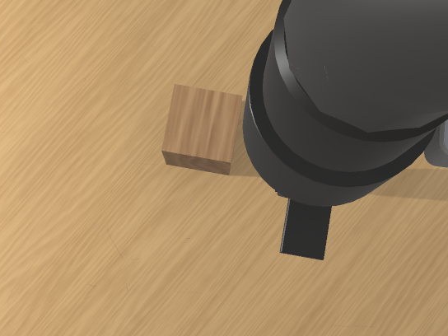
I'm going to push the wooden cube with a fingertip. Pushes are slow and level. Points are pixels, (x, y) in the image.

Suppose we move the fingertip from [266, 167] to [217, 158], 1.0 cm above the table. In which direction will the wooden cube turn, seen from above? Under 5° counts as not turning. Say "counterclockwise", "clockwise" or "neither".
clockwise
